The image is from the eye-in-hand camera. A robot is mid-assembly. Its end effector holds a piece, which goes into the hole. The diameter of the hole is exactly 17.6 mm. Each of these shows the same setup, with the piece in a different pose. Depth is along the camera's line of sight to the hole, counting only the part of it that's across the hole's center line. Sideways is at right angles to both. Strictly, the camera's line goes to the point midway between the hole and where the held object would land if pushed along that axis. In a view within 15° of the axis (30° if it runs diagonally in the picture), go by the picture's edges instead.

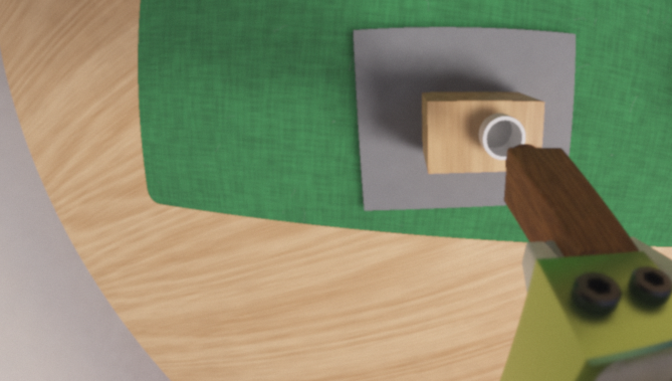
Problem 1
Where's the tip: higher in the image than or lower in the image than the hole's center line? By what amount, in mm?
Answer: 3 mm lower

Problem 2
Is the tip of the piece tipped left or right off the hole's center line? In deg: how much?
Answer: 6.2° right

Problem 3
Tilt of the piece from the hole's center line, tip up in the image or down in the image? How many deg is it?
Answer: 0.2° down

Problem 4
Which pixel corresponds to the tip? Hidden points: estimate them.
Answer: [523, 162]

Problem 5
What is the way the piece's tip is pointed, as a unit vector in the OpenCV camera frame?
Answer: [0.10, -0.34, 0.94]

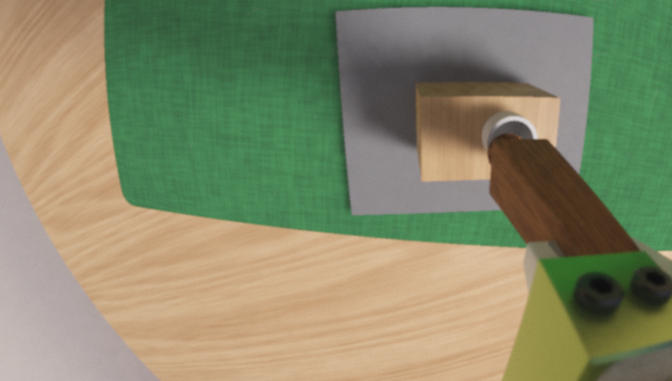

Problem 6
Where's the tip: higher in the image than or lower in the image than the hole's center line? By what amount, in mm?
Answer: 4 mm lower

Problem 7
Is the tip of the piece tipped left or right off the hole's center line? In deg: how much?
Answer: 0.4° left

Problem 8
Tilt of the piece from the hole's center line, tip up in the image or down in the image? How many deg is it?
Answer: 0.0°

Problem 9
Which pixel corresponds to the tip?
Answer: [506, 151]

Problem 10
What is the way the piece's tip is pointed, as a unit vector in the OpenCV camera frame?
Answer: [-0.01, -0.40, 0.92]

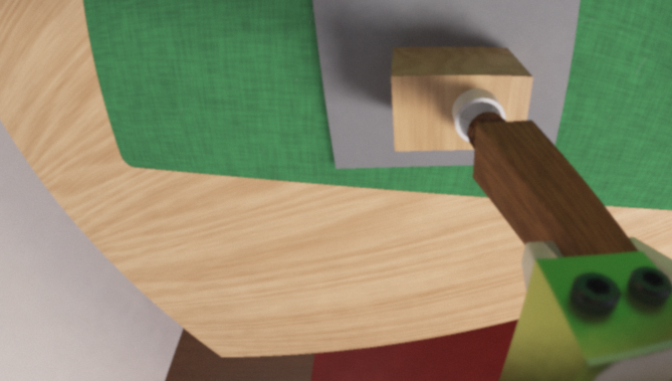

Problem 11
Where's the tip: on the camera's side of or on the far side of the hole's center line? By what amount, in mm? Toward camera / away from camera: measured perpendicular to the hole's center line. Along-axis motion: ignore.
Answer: 2 mm to the camera's side

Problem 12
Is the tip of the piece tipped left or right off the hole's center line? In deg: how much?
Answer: 10.0° left

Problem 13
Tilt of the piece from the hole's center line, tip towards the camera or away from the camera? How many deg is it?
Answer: 2.1° away

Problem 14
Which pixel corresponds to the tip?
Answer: [486, 130]

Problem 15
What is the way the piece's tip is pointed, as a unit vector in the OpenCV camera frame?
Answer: [-0.14, -0.51, 0.85]

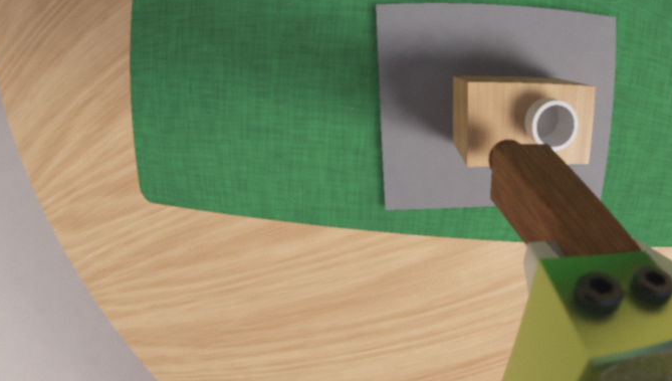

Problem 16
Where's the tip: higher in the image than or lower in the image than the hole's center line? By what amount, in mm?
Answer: 13 mm lower

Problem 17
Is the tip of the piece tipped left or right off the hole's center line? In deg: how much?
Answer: 0.2° right

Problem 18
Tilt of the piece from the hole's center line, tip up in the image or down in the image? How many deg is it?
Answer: 1.2° up

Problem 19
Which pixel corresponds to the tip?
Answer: [506, 157]

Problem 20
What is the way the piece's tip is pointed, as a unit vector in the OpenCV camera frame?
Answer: [0.00, -0.36, 0.93]
